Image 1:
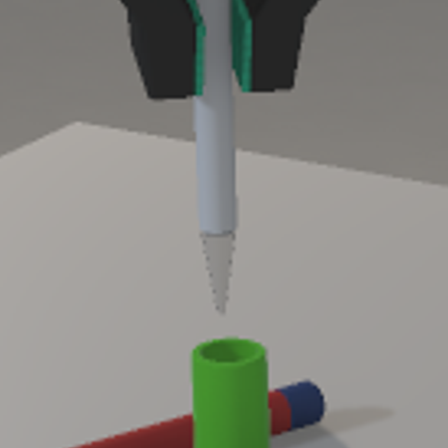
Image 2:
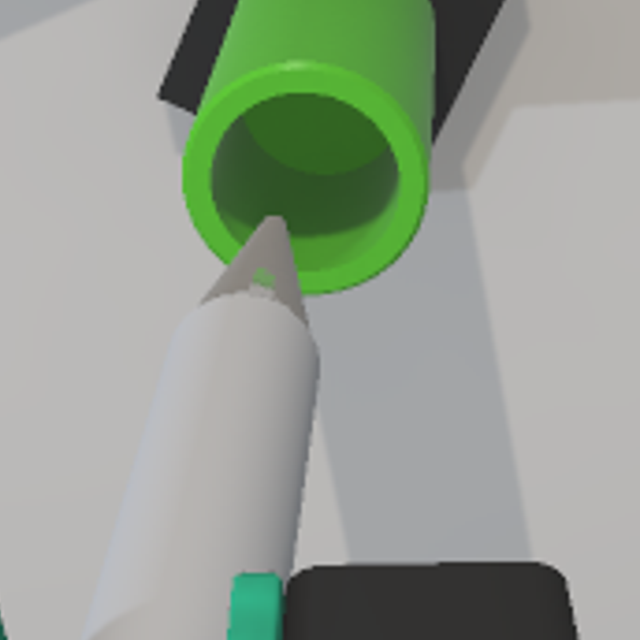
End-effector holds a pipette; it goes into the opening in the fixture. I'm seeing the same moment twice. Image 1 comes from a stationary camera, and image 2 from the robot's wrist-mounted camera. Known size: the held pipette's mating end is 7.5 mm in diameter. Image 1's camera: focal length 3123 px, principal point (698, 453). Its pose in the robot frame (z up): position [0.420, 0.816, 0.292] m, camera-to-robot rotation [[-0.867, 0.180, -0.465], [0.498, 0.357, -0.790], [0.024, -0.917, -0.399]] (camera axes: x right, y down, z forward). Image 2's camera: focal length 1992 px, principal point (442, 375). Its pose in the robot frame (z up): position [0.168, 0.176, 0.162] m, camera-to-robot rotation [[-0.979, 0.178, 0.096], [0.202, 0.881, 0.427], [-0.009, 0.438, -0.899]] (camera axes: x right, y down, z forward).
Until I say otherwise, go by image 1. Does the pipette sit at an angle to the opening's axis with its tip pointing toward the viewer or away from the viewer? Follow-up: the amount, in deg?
0°
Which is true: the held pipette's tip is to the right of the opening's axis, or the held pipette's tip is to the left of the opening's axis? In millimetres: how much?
Left, 1 mm
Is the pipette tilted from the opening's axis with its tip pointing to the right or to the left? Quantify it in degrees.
0°
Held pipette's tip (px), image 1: (221, 314)
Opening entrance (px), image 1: (228, 351)
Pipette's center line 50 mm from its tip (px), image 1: (213, 90)
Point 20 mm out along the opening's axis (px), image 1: (225, 264)
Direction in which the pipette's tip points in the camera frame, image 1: [-0.03, 0.92, 0.40]
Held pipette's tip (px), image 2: (274, 226)
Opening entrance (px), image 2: (305, 183)
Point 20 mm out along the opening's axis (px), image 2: (280, 306)
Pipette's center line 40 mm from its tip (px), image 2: (201, 562)
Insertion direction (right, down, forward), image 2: [0.01, -0.44, 0.90]
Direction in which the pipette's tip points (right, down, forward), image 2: [0.00, -0.44, 0.90]
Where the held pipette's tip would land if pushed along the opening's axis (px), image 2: (285, 177)
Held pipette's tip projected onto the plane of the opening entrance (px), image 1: (222, 351)
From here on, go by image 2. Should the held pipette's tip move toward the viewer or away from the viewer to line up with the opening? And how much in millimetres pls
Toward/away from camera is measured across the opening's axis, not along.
0 mm
